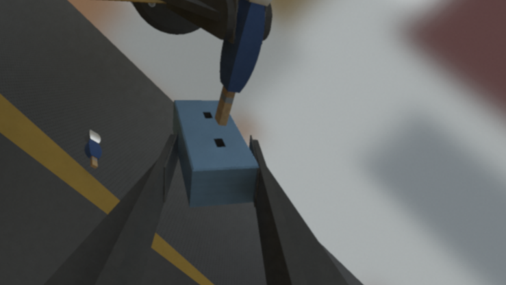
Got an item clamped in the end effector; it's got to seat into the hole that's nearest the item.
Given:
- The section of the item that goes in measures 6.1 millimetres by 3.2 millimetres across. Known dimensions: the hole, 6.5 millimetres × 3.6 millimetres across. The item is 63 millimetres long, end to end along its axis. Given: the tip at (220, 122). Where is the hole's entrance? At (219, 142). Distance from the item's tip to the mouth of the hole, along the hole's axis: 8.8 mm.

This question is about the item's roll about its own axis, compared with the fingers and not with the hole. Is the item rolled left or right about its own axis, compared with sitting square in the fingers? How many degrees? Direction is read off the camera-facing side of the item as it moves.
Hard to tell from this view: probably between 24 deg left and 5 deg right. A closer look or another angle would help.

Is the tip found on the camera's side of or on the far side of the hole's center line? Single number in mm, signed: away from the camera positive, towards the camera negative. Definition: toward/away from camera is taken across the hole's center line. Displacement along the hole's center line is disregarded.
0.3

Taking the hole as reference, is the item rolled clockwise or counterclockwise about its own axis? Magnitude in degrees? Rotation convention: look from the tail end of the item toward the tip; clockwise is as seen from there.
Hard to tell from this view: somewhere between 3 deg clockwise and 27 deg counterclockwise. I'd look again from closer, or from another side.

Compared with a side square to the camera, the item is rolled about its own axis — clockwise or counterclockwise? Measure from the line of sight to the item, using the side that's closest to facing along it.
Counterclockwise

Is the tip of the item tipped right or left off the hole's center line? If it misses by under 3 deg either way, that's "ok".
Left
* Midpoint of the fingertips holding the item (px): (250, 22)
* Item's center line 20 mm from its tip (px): (233, 72)
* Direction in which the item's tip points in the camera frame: [-0.25, 0.87, 0.43]
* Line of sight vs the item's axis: 66 deg
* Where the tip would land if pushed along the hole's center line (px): (218, 142)
